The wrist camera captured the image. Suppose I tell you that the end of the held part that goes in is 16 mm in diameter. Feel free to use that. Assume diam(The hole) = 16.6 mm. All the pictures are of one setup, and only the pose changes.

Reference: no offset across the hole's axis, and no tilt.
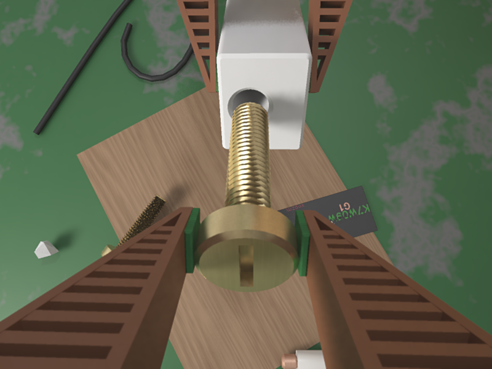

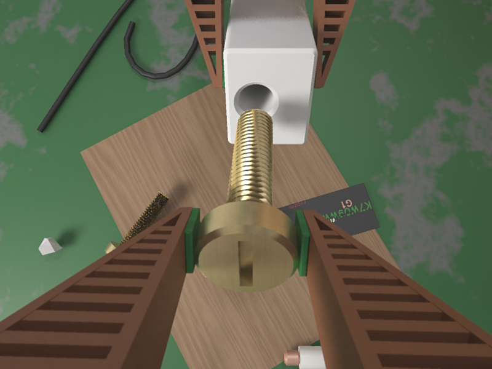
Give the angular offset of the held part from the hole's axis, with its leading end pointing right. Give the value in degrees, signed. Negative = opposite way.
2

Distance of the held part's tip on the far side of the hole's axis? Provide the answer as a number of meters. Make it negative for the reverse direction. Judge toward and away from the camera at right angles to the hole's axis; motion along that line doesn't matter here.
0.004

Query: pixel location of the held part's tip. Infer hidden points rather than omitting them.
[255, 123]

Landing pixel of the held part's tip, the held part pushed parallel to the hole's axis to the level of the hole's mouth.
[255, 110]

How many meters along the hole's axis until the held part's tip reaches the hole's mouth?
0.011 m

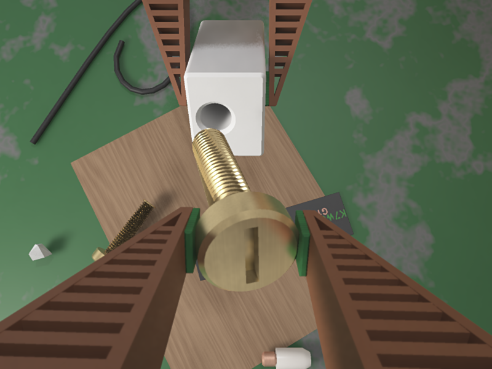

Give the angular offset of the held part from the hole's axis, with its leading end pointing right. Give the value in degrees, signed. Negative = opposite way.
-13

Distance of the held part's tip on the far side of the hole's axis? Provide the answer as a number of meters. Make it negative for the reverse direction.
-0.004

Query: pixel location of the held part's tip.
[209, 143]

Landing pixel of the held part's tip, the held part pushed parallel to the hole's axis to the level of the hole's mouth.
[214, 111]

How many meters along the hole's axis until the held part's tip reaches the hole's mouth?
0.027 m

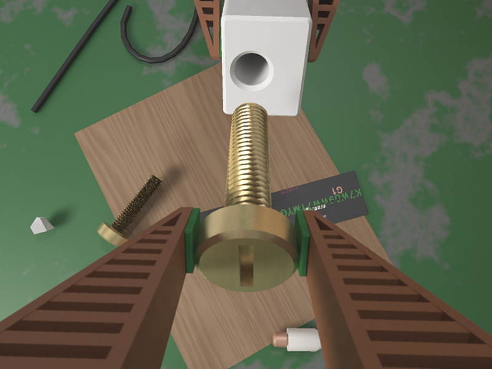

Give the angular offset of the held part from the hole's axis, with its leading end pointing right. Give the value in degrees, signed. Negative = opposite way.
0

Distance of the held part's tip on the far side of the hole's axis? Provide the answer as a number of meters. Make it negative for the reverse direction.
0.008

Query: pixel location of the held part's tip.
[250, 117]

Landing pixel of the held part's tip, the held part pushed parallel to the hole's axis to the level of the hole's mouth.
[250, 88]

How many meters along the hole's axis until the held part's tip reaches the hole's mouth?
0.025 m

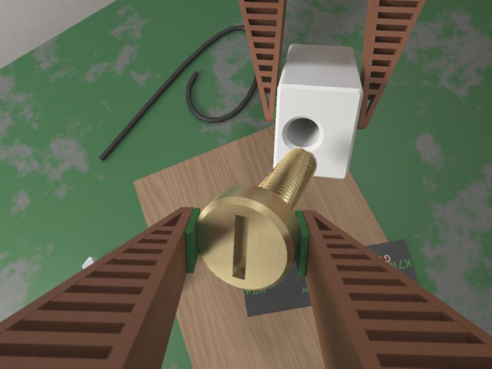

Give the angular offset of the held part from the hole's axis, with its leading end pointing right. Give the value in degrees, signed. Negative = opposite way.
11

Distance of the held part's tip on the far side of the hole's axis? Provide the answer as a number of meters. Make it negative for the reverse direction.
0.005

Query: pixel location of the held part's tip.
[300, 163]

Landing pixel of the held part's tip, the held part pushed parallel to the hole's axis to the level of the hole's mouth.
[302, 143]

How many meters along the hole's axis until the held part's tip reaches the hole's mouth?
0.020 m
